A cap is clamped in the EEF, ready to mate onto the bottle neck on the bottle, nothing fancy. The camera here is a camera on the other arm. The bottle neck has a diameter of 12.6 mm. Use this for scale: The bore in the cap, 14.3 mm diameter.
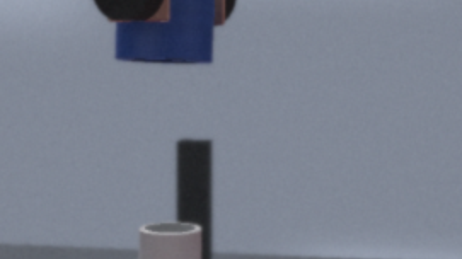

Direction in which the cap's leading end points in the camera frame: [-0.04, 1.00, 0.03]
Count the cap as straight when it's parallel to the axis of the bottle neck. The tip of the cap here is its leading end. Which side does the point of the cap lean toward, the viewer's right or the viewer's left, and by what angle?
The viewer's left, 2°
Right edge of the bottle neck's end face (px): (201, 227)
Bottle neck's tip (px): (170, 227)
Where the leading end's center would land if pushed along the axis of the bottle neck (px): (163, 229)
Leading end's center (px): (163, 61)
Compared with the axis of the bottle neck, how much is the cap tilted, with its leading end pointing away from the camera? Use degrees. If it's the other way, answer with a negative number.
-3
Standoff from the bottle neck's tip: 33.3 mm
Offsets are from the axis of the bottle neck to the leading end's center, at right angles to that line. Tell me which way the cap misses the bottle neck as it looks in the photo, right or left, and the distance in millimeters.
Left, 1.4 millimeters
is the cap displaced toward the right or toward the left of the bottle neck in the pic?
toward the left
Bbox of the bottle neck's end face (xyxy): [139, 222, 201, 233]
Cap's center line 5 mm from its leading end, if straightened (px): (163, 35)
